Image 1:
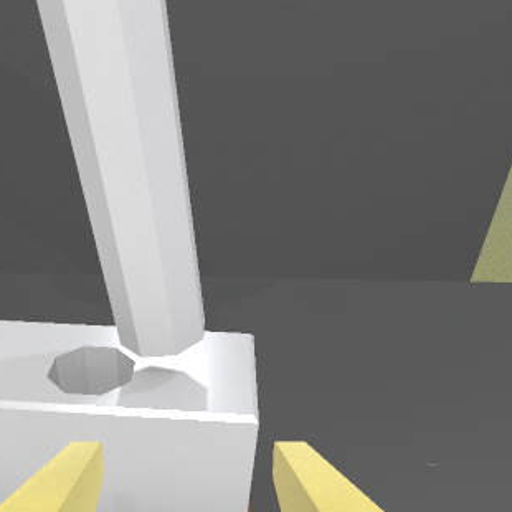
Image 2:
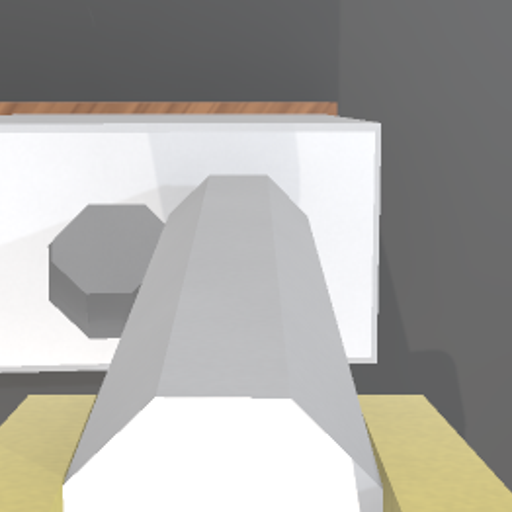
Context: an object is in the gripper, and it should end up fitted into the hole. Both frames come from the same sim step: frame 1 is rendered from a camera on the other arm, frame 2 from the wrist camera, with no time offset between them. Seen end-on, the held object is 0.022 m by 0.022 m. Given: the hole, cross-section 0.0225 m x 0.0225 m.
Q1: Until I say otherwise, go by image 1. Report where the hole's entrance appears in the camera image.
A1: [92, 369]
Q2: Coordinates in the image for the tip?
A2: [163, 332]
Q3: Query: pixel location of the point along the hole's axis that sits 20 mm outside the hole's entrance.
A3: [85, 303]
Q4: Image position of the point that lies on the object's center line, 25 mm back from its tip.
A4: [147, 245]
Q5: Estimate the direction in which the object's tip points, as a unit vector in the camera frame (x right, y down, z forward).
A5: [0.12, 0.78, 0.62]
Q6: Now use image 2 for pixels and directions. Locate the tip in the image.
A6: [237, 243]
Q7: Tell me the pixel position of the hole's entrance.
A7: [117, 271]
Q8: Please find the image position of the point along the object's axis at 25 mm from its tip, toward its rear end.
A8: [236, 276]
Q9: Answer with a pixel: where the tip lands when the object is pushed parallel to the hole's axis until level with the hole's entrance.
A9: [230, 236]
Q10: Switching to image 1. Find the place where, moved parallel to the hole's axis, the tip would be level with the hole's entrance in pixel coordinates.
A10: [163, 361]
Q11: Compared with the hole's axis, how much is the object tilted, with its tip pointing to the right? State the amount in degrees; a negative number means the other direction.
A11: 8.6
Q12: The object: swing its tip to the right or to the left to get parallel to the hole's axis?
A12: left
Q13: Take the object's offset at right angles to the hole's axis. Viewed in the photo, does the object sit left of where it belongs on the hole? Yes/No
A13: No
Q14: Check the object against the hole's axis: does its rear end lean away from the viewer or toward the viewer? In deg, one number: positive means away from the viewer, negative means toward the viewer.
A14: -1.5
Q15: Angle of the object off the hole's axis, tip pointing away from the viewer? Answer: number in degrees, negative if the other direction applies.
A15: 1.5
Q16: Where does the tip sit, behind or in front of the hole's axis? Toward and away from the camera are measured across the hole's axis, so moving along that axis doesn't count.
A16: behind
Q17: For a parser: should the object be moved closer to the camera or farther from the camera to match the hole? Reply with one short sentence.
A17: It should be moved closer to the camera.
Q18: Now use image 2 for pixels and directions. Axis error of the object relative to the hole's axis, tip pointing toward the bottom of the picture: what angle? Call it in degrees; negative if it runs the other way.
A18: -2.9
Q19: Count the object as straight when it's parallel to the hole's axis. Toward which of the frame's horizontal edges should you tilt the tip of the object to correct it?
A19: Toward the bottom edge
